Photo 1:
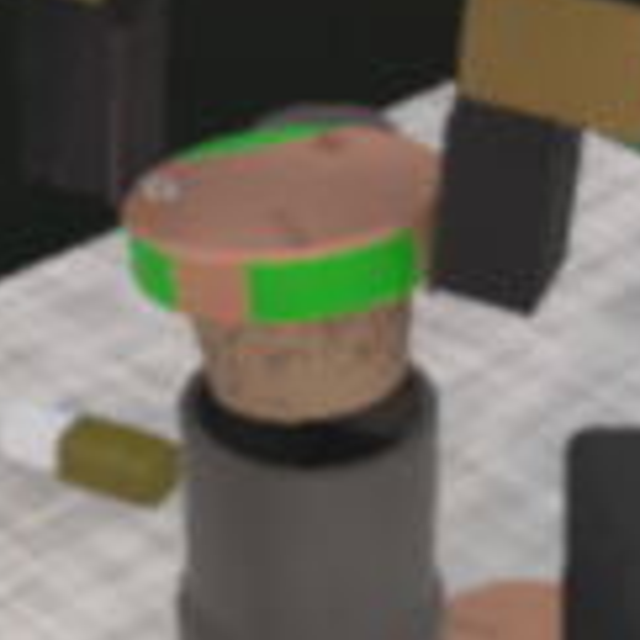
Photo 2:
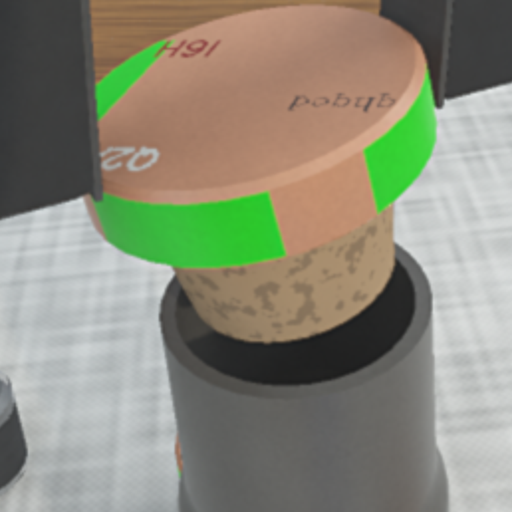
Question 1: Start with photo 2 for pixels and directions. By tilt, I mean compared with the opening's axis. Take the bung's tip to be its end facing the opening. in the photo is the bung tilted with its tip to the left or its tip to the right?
right
